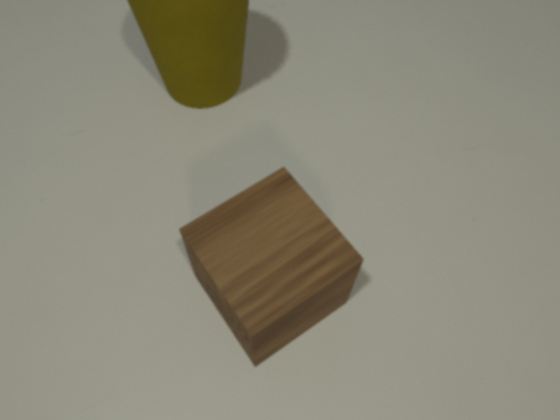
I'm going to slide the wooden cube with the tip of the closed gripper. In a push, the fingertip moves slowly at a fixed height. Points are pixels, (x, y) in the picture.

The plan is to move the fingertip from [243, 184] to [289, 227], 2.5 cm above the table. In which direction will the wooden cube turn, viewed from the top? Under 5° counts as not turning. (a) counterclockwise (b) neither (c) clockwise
c
